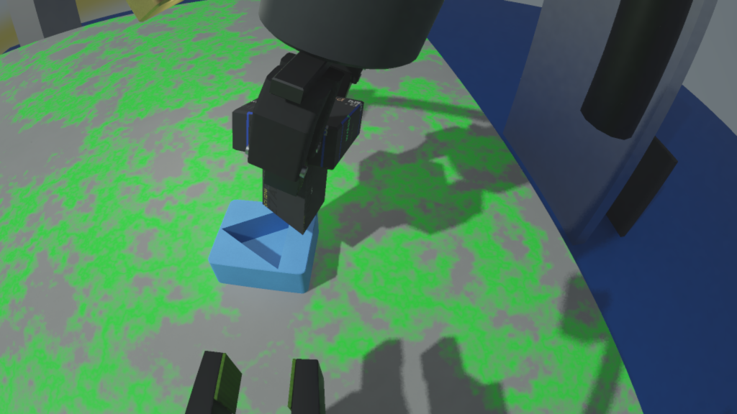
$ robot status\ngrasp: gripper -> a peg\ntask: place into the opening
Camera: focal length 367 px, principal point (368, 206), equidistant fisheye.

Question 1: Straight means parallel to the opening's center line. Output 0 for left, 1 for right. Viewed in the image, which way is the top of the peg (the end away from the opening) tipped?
1
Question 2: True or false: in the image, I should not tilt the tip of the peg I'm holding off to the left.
True
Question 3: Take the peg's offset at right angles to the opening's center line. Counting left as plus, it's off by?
-20.1 mm
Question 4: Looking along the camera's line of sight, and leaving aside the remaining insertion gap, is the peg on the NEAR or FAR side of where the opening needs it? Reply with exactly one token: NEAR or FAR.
FAR
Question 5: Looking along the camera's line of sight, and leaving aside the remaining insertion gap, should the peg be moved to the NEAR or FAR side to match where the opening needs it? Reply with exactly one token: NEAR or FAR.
NEAR
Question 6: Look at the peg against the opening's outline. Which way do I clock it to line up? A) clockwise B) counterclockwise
B
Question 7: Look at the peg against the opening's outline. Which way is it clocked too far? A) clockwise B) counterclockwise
A
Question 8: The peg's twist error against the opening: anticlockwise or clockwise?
The twist error is clockwise.
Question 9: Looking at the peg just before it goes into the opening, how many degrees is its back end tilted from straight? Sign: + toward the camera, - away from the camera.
-13°
